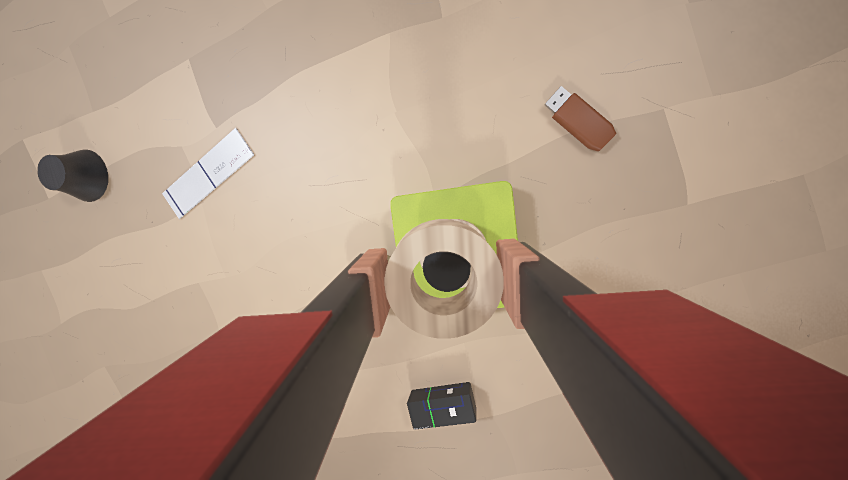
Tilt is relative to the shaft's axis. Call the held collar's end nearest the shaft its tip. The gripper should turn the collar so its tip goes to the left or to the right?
So the tip goes to the right.
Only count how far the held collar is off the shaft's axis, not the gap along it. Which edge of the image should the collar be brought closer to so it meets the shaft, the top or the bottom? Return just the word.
bottom
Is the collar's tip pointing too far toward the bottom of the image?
No
